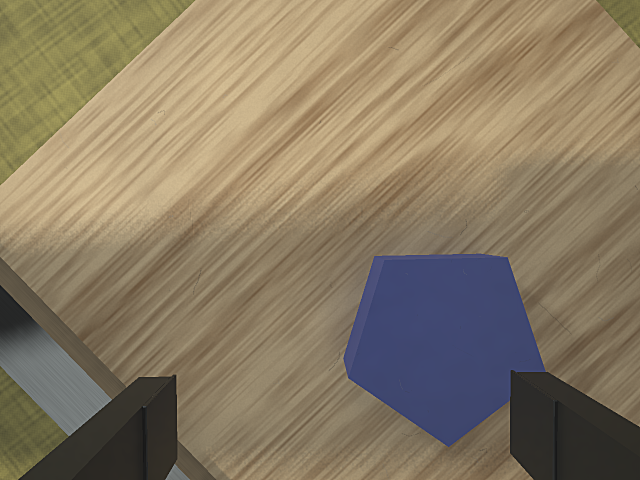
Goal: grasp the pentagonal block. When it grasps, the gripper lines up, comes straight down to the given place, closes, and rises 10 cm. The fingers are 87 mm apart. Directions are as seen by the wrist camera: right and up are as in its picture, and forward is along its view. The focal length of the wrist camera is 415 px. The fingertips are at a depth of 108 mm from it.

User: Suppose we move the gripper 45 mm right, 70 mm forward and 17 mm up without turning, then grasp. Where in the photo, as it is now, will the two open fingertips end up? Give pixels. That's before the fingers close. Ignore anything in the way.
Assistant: (338, 306) and (539, 304)

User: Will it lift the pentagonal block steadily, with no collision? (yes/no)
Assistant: yes

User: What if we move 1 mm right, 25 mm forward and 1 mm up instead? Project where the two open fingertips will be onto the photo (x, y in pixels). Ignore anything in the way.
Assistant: (206, 378) and (475, 374)

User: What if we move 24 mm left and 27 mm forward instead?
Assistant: (131, 380) and (398, 377)
